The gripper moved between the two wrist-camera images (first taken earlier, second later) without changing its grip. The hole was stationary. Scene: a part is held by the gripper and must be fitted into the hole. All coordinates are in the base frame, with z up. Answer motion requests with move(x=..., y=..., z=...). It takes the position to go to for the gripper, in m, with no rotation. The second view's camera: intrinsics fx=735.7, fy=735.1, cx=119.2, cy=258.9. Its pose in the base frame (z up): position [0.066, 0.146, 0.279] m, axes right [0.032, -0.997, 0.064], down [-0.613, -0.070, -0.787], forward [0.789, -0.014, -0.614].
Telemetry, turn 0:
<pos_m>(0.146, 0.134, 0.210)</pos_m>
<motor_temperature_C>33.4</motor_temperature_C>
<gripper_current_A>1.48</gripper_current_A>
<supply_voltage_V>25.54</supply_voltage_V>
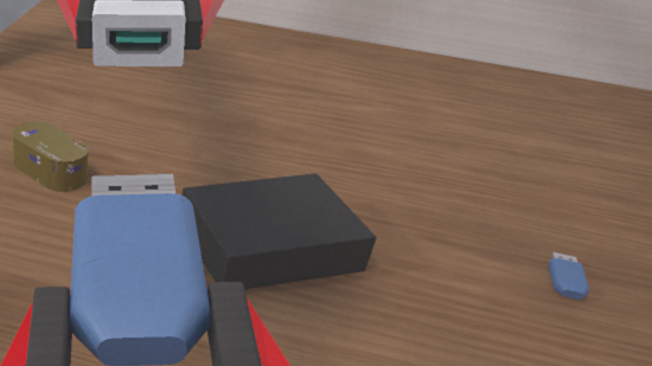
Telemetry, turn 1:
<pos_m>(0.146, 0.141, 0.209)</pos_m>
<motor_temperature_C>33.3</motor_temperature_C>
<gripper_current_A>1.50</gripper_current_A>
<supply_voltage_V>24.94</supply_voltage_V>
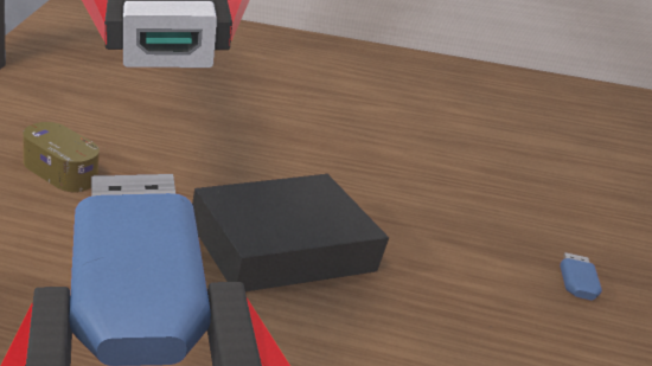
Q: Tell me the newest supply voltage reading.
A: 24.94 V

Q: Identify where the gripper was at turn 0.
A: (0.146, 0.134, 0.210)

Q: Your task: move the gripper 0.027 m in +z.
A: move(x=0.146, y=0.141, z=0.236)
